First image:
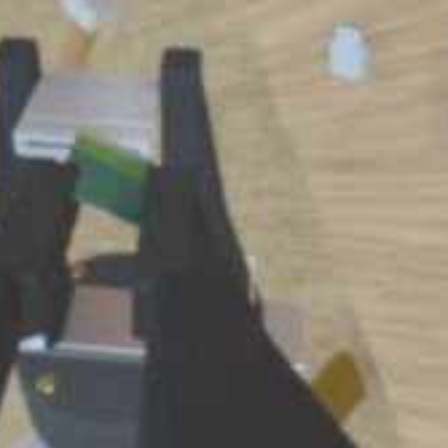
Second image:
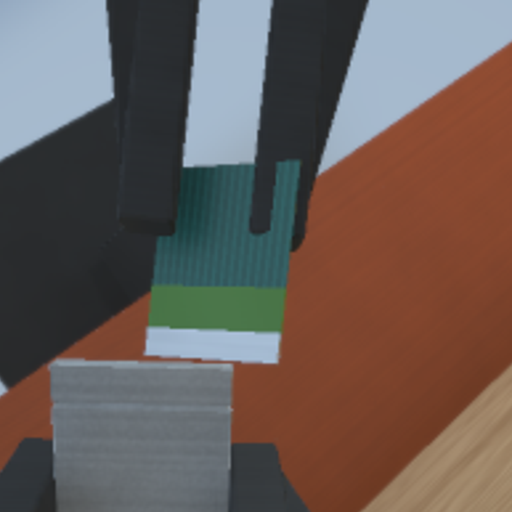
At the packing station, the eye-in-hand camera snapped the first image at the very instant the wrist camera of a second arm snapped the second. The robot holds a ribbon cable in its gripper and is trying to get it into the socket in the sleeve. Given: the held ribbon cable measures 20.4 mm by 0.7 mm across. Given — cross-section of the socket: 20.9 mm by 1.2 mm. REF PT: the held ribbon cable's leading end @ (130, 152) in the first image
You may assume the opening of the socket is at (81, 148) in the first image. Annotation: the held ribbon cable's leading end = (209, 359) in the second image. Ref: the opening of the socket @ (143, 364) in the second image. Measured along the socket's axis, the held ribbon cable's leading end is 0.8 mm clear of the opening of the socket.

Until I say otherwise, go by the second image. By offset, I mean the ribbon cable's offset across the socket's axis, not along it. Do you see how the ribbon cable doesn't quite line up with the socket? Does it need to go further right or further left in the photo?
It needs to go further left.

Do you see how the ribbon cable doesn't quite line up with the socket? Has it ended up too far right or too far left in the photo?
It's ended up too far right.

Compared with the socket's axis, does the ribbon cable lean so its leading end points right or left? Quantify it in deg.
5.7° left

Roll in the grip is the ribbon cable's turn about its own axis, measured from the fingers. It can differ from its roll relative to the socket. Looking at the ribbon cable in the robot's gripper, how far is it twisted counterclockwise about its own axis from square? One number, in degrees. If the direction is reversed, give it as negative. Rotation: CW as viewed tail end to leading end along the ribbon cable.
-26.8

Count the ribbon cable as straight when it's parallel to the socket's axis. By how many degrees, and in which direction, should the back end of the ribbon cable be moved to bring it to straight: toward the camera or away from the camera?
14.1°, toward the camera

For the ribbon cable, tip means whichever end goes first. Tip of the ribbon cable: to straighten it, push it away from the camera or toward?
Away

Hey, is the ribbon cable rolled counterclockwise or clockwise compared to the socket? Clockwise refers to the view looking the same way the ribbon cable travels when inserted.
clockwise

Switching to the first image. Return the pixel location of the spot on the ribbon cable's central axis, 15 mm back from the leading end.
(124, 186)

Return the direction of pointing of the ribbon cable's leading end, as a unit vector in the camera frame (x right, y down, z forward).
[0.00, -0.41, 0.91]

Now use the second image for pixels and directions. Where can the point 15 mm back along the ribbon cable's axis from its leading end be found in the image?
(220, 250)

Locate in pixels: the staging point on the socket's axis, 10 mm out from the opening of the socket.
(142, 289)

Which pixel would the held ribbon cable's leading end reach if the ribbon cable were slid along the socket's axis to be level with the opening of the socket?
(208, 365)

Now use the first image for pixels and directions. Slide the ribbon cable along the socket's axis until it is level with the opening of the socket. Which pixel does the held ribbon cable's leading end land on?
(131, 150)

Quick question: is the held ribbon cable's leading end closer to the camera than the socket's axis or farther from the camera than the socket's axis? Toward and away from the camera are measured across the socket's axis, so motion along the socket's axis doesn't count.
closer
